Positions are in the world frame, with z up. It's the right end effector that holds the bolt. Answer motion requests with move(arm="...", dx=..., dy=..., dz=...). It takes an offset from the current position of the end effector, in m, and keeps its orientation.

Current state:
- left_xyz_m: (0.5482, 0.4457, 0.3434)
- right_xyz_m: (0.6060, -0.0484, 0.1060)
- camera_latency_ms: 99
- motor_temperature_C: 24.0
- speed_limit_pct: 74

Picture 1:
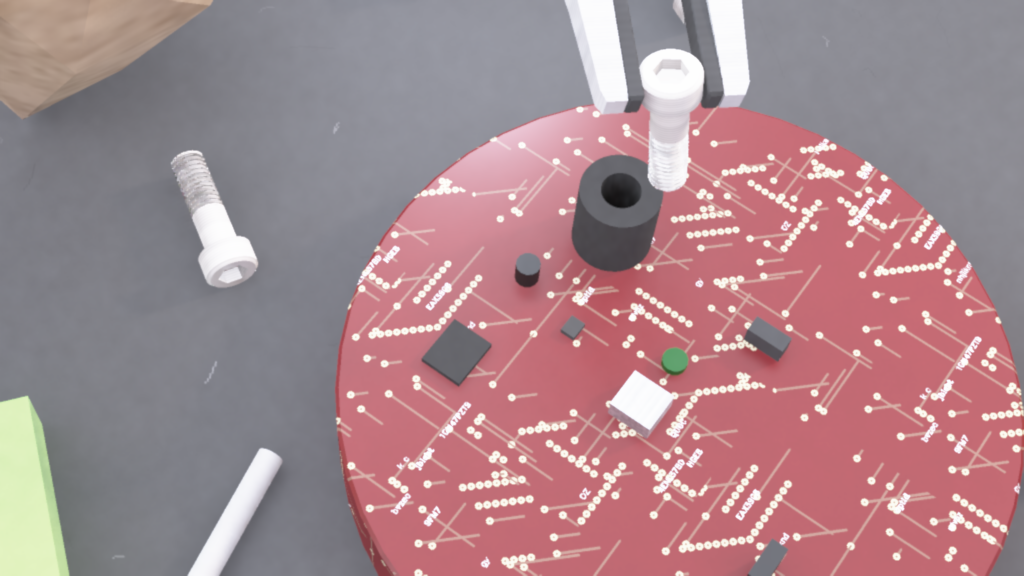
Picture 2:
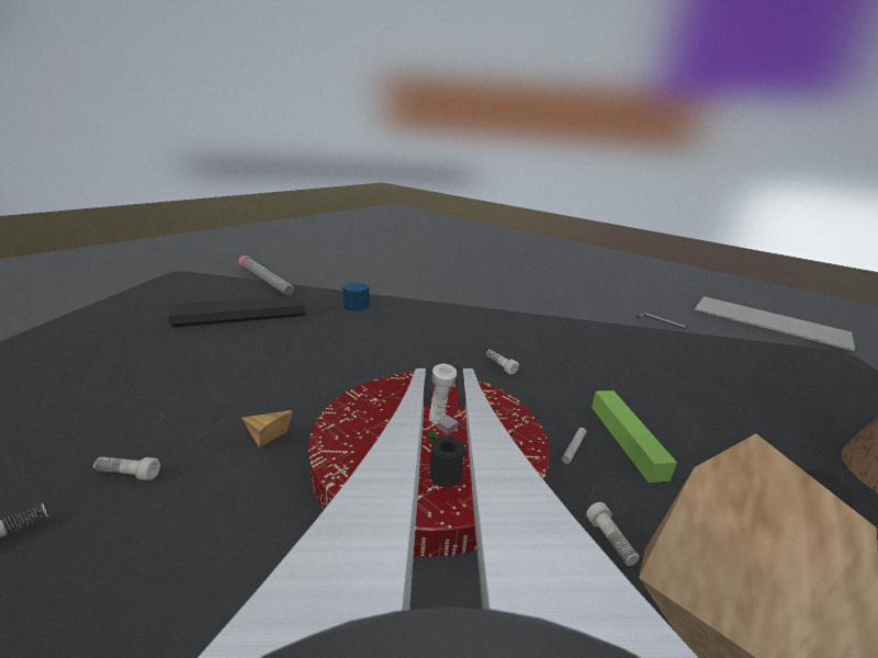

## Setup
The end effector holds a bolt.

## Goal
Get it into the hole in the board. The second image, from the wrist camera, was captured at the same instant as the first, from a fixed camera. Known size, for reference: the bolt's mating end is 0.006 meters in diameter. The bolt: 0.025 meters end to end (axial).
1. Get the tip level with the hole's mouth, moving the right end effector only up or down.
move(arm="right", dx=0.0000, dy=0.0000, dz=-0.0105)
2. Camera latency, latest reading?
99 ms
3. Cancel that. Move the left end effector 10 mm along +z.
move(arm="left", dx=0.0000, dy=0.0000, dz=0.0100)
